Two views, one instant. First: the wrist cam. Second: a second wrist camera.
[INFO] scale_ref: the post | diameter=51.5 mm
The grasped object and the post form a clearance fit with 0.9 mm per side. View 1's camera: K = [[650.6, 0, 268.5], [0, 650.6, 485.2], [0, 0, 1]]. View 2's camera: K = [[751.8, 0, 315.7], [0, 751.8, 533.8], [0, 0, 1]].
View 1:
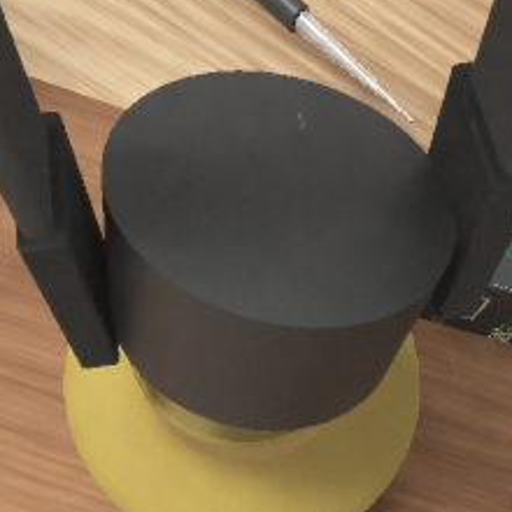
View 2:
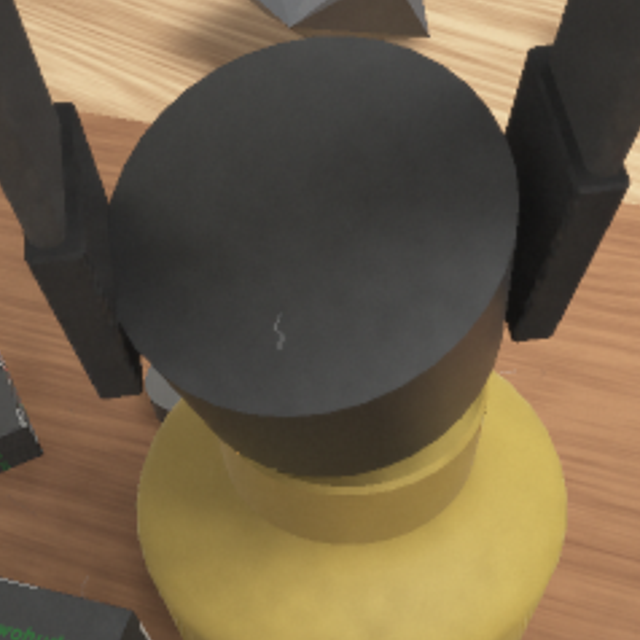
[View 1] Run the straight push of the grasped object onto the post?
No. Tilt the grasped object's tail end 7.4° left and 18.7° closer to the camera, pivoting on its lower end. Move the grasped object 2.3 mm left and 0.6 mm farther from the camera. Then guide it straight on.
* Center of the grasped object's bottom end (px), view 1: (257, 307)
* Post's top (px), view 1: (245, 329)
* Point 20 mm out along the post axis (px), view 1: (245, 289)
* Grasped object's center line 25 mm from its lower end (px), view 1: (282, 201)
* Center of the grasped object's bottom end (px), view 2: (333, 317)
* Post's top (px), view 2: (347, 375)
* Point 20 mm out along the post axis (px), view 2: (347, 290)
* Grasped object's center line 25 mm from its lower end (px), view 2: (305, 230)
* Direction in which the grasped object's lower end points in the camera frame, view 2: [0.18, 0.20, 0.96]
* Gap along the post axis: 13.6 mm
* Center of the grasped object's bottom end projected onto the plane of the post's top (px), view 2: (335, 373)
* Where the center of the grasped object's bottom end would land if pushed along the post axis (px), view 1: (255, 333)

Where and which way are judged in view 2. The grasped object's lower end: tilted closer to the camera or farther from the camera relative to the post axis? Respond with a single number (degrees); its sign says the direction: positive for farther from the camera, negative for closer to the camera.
+18.5

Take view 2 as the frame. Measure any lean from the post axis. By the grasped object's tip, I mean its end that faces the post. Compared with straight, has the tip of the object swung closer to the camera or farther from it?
farther

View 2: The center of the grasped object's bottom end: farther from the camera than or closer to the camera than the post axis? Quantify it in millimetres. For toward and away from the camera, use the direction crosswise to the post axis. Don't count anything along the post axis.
Farther, 0.7 mm
